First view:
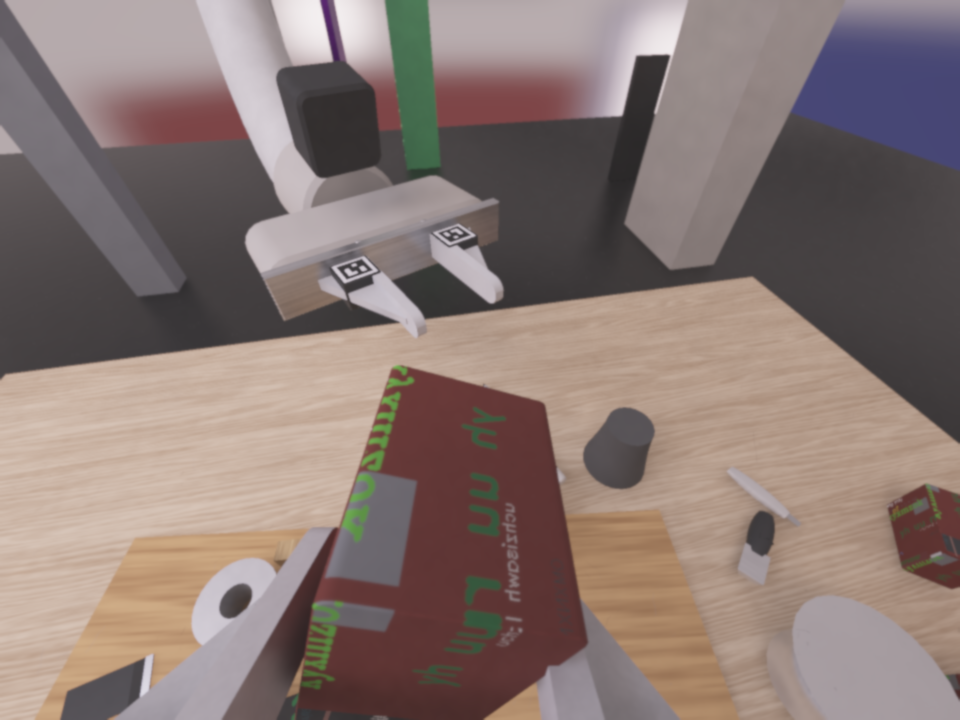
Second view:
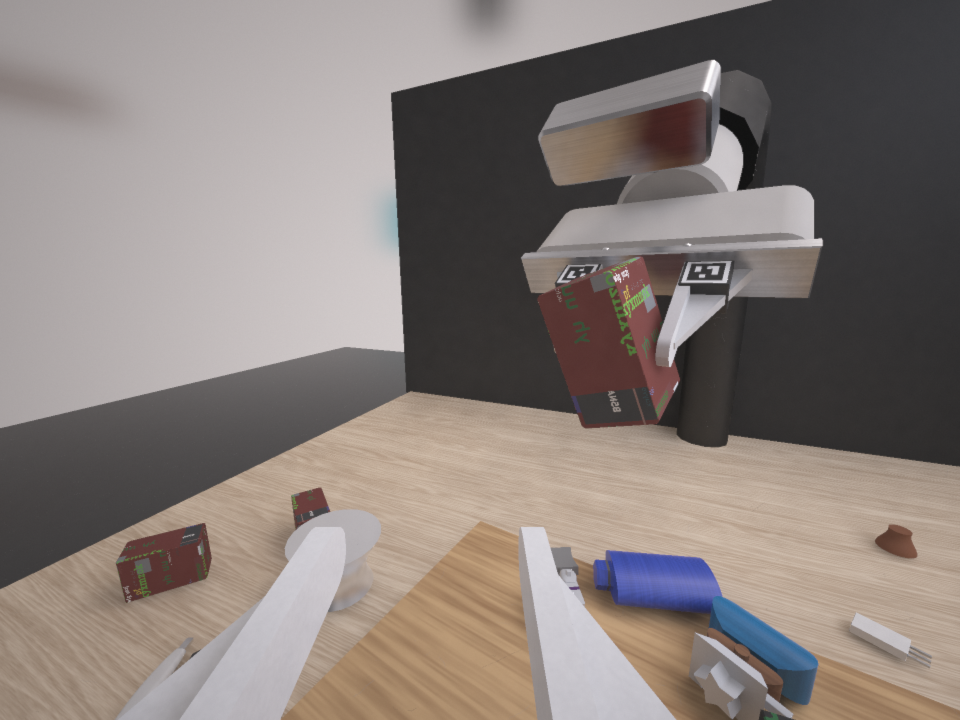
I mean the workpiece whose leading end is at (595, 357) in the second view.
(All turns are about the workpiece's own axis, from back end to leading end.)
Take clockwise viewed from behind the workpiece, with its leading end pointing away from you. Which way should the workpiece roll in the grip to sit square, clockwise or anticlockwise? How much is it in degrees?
Anticlockwise, 18.2°
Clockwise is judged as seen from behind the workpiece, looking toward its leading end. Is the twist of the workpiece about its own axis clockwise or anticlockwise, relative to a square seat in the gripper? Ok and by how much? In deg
Clockwise, 18.2°
